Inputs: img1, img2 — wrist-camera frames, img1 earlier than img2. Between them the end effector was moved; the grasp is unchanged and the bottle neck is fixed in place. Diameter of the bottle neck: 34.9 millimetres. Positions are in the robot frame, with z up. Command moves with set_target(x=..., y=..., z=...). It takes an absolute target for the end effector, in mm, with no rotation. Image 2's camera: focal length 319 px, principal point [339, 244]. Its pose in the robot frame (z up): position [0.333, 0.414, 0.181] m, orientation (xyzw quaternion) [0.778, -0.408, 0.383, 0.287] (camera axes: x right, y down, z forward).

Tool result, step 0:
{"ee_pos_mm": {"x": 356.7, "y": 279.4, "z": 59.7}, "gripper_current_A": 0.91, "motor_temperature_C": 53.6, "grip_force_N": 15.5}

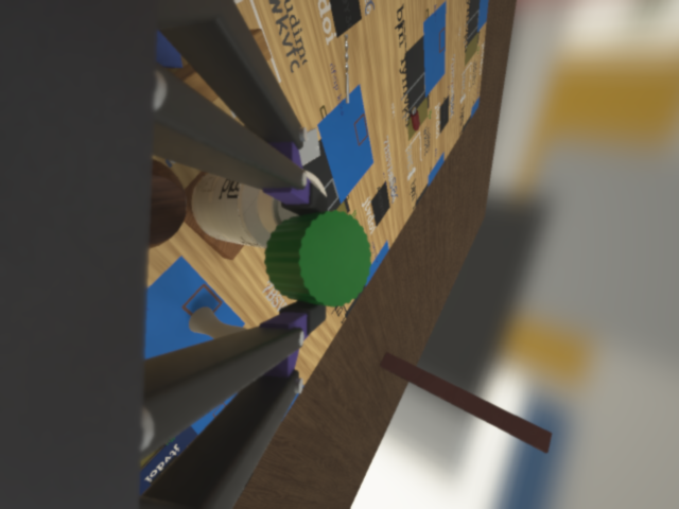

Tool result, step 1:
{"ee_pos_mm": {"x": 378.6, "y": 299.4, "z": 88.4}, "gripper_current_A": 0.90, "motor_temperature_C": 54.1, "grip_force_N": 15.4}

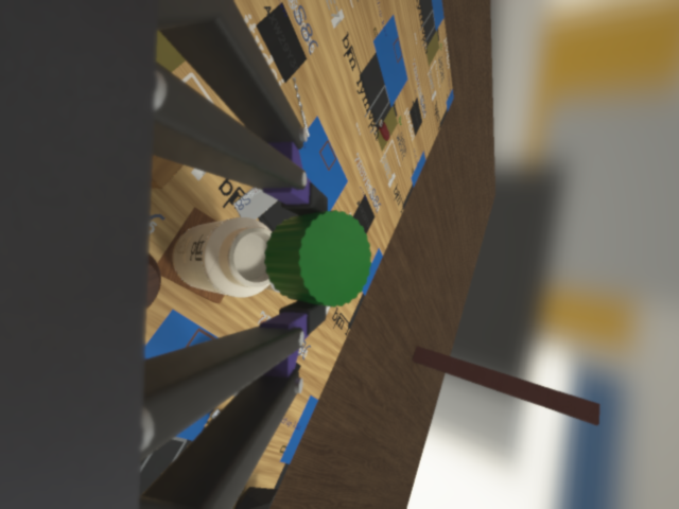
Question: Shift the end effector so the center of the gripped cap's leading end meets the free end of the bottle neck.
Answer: set_target(x=378.6, y=286.8, z=47.8)
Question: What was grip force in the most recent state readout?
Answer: 15.4 N
